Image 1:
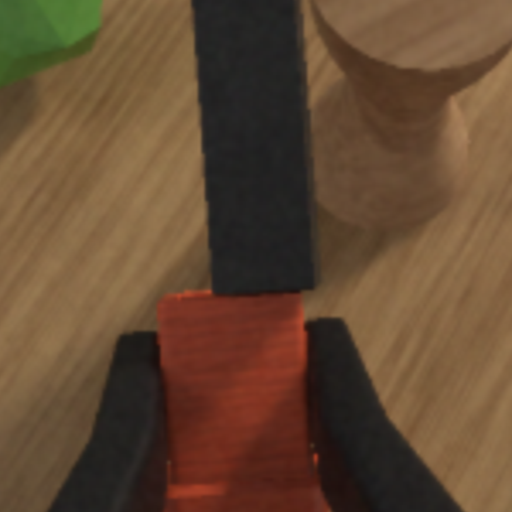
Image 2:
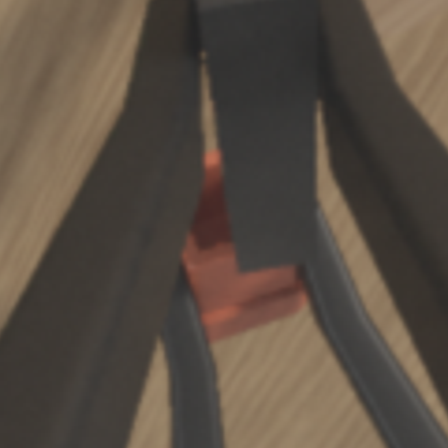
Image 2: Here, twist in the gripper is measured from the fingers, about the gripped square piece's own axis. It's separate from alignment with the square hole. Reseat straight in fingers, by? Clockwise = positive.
+6°
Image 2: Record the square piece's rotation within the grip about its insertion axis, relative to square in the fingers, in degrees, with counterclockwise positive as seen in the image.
+6°
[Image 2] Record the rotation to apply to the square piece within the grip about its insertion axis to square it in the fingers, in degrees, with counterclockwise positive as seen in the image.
-6°
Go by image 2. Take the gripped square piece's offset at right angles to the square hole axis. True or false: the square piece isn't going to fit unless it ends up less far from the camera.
False
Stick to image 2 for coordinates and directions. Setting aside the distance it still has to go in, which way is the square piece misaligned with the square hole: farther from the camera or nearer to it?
Nearer
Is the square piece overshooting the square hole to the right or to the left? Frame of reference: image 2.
right
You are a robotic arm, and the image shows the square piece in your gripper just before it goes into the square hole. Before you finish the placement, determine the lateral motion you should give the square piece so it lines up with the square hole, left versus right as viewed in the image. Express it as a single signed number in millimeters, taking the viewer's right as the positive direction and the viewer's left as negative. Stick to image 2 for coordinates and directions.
-6.6 mm
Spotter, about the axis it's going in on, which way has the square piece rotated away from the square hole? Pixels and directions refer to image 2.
Clockwise
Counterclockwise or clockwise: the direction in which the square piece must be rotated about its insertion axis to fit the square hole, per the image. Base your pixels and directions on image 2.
counterclockwise
